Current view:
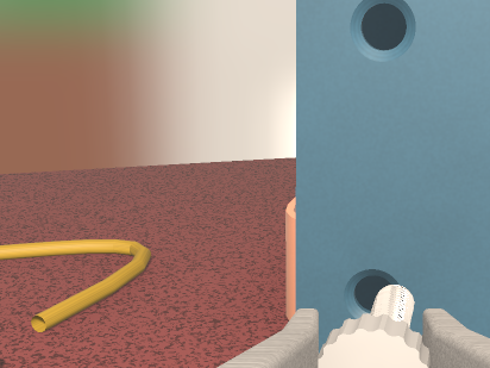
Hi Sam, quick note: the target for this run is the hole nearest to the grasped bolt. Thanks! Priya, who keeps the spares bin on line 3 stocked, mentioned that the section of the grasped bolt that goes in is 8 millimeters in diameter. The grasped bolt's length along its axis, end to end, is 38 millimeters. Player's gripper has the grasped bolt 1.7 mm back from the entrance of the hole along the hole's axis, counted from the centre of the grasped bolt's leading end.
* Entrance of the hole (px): (373, 297)
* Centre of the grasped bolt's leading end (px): (394, 302)
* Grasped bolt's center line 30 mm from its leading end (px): (376, 364)
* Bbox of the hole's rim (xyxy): [352, 277, 393, 316]
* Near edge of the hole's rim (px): (379, 278)
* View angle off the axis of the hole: 21.2 degrees
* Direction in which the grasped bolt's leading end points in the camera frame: [0.17, -0.34, 0.92]
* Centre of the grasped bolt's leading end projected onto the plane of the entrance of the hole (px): (395, 299)
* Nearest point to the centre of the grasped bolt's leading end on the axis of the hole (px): (372, 300)
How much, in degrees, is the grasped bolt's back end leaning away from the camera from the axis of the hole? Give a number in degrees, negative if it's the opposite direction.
0.0
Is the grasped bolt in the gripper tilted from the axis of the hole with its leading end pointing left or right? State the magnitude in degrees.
0.0 degrees
